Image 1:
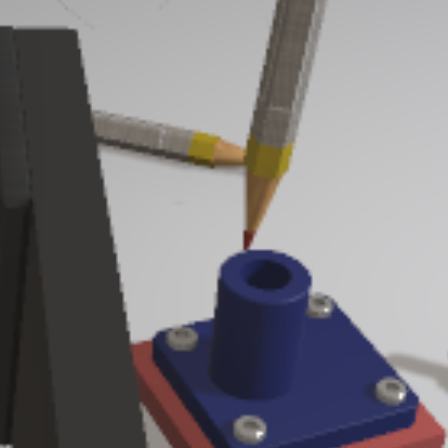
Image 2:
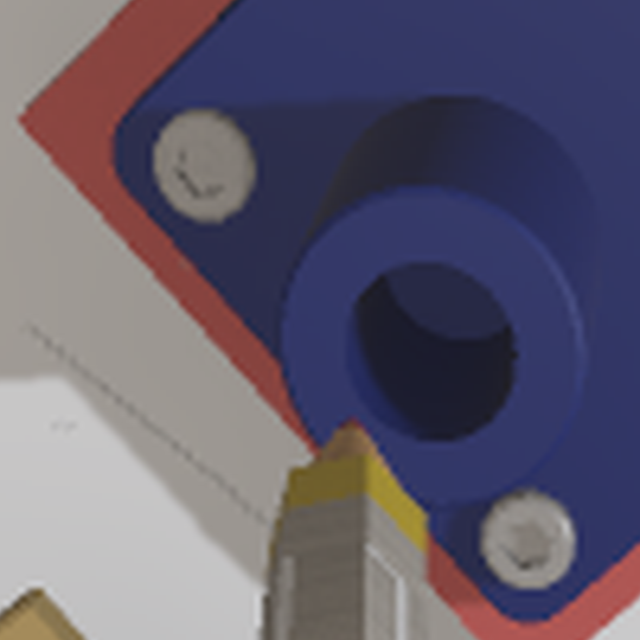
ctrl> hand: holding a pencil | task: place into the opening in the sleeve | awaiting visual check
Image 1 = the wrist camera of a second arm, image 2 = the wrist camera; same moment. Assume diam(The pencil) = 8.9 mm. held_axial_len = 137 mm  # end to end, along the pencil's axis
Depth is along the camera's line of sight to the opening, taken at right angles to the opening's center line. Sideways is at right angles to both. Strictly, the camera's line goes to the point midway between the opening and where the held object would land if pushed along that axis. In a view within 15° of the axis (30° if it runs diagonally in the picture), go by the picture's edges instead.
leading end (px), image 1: (246, 248)
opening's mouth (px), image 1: (265, 274)
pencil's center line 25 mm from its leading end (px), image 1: (270, 143)
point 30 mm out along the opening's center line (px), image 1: (282, 147)
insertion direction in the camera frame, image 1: [0.01, 0.84, 0.54]
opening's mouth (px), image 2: (430, 353)
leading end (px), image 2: (352, 425)
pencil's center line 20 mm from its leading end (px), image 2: (347, 532)
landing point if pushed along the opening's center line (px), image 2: (363, 392)
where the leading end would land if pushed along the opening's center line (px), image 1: (242, 276)

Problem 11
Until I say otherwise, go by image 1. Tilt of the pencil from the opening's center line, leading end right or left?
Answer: left

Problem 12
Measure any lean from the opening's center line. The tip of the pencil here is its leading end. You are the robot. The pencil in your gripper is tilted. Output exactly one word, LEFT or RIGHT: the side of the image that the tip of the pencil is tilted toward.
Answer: LEFT

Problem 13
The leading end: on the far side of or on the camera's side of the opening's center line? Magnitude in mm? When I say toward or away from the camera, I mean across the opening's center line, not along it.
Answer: 1.8 mm to the camera's side

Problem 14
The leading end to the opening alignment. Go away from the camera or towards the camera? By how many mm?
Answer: 1.8 mm away
